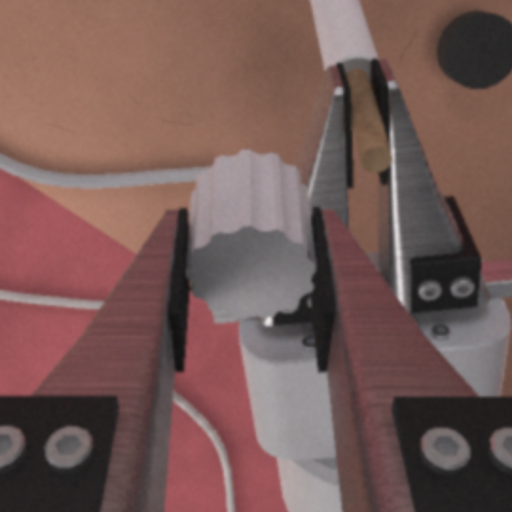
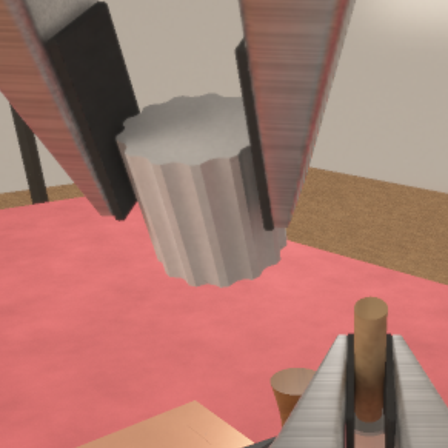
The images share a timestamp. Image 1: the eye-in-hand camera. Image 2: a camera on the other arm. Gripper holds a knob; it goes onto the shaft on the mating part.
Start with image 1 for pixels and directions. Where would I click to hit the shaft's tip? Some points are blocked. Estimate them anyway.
(376, 159)
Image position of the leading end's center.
(249, 197)
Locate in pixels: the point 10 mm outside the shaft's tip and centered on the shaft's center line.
(384, 189)
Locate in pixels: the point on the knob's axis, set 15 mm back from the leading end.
(250, 249)
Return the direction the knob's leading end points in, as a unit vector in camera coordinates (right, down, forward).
[0.01, -0.68, 0.74]
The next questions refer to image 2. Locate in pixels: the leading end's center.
(223, 246)
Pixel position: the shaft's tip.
(370, 308)
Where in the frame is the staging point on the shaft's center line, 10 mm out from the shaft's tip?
(371, 266)
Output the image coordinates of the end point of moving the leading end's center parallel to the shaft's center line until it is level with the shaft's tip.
(234, 296)
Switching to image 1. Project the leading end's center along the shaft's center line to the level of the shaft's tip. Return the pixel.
(248, 161)
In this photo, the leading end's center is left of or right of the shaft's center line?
left
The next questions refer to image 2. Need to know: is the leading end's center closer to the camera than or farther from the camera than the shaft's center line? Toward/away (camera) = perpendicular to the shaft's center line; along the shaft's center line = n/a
farther
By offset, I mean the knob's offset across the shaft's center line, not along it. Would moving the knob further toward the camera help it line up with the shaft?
Yes
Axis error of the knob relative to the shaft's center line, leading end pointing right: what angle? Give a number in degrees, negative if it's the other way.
1
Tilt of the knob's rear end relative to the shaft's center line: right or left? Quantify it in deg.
1° left
